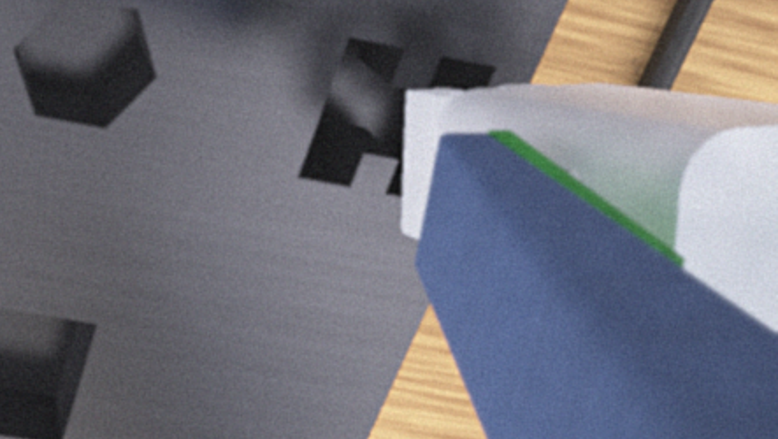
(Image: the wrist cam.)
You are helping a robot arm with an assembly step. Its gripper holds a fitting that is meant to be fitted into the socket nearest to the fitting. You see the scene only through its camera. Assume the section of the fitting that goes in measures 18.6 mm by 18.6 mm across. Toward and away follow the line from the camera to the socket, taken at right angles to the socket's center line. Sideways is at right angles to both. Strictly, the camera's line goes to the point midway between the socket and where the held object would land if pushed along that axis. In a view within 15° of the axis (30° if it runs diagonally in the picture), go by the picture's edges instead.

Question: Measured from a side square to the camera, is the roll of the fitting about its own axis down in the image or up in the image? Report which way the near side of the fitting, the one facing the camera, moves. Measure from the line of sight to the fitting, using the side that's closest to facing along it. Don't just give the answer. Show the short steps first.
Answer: Across its leading end, its midline runs from [462, 222] to [468, 89]
Square to the camera, that would run from [445, 221] to [486, 91]
So it's rolled about 16° down in the image
Final answer: Down

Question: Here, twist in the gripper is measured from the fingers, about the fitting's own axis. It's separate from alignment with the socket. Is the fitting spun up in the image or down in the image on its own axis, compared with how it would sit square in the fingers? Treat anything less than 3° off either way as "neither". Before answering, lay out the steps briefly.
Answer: Across its leading end, its midline runs from [462, 222] to [468, 89]
Square in the fingers, that would run from [461, 222] to [470, 89]
So it's rolled about 1° down in the image
Final answer: neither

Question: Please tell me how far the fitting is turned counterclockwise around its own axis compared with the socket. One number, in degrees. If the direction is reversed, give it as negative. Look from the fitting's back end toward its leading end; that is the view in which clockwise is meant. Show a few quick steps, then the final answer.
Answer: Across its leading end, its midline runs from [462, 222] to [468, 89]
Matched to the socket, that would run from [449, 221] to [481, 90]
So it's rolled about 12° counterclockwise
Final answer: 12

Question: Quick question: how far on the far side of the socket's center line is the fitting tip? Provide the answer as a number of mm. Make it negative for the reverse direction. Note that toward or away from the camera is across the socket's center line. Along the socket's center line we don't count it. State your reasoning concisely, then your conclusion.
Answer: Leading end at [465, 156], socket at [394, 123]
Gap along the axis ≈ 8.1 mm
Pushed straight in, it lands at [437, 132]
Its miss has a component of 36.0 px away from the camera
Scale that way ≈ 6.3 px/mm
Offset = 36.0 / 6.3 = 5.7 mm
Final answer: 5.7

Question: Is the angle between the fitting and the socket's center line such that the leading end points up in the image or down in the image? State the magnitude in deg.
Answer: 17° down

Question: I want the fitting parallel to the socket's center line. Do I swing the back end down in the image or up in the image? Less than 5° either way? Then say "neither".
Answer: Down
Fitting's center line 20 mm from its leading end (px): [585, 188]
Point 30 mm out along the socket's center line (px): [508, 228]
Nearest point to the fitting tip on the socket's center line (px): [420, 147]
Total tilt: 17°
